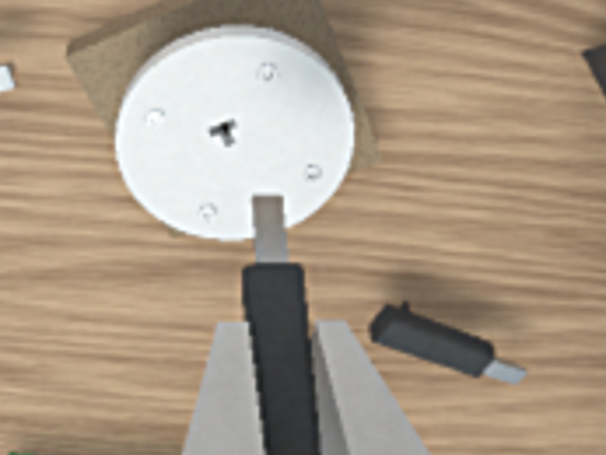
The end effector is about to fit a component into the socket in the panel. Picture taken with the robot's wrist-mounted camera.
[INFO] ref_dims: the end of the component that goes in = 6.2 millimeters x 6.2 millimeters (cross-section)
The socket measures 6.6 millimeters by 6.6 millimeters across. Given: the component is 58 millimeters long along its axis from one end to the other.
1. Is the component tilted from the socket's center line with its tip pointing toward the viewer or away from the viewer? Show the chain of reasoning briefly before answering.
If it were straight, the component would be seen about 36° from end-on
It's seen about 57° from end-on
Its tail end leans 57 - 36 = 21° away from the viewer, so its tip points toward the viewer
So: toward

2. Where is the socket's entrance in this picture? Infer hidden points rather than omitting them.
(226, 135)

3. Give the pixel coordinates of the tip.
(265, 201)

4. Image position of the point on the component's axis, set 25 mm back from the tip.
(275, 313)

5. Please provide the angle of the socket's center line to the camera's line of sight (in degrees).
31

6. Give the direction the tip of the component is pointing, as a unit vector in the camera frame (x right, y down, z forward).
[-0.02, -0.84, 0.54]

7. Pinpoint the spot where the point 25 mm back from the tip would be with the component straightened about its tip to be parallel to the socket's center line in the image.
(278, 283)

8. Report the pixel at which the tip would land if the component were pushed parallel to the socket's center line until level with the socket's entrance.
(253, 124)

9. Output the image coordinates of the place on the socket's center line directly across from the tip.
(234, 213)

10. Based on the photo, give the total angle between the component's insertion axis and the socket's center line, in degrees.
21
